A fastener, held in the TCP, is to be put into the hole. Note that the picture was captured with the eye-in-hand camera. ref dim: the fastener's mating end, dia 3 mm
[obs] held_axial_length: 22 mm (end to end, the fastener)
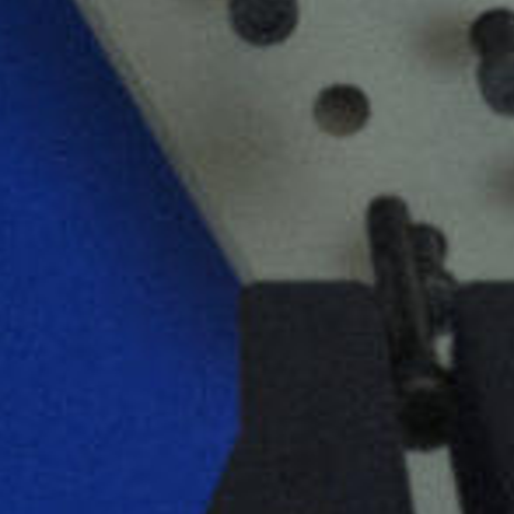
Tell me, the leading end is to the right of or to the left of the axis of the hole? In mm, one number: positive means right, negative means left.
2.0

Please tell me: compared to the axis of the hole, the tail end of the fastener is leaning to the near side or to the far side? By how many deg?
0°

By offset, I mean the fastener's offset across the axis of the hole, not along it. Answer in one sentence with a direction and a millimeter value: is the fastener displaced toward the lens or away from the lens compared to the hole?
It is displaced 1.2 mm away from the lens.

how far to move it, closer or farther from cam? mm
closer, 1.2 mm
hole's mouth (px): [341, 110]
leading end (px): [387, 212]
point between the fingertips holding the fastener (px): [412, 372]
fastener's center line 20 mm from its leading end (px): [418, 395]
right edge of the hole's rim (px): [371, 106]
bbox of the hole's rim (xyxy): [311, 83, 371, 137]
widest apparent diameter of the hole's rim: 60 px
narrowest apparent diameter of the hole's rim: 54 px
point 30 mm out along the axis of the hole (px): [375, 353]
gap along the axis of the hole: 12.8 mm
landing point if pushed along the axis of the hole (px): [371, 121]
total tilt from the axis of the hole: 0°
